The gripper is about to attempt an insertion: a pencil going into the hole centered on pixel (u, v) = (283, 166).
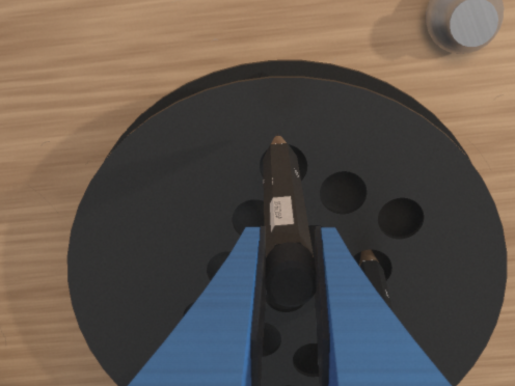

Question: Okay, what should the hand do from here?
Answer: Tilt the pencil's tail end 2° left and 3° away from the camera, pivoting on its leading end. Shift the pencil 16.8 mm away from the camera. Then slide it straight in.
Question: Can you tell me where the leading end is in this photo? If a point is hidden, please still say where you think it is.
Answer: [277, 135]
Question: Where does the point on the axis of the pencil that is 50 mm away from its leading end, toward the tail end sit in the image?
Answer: [282, 188]
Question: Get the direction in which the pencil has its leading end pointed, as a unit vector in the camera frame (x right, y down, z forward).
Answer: [-0.06, -0.37, 0.93]
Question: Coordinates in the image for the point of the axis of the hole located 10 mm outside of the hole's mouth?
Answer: [283, 177]
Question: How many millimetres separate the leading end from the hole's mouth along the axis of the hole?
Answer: 13.3 mm
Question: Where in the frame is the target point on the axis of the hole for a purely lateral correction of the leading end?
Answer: [283, 181]
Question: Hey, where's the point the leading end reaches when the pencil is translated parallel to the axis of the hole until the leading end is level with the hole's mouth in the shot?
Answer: [278, 122]
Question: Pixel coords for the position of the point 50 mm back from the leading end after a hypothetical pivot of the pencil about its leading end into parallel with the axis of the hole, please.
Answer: [274, 198]
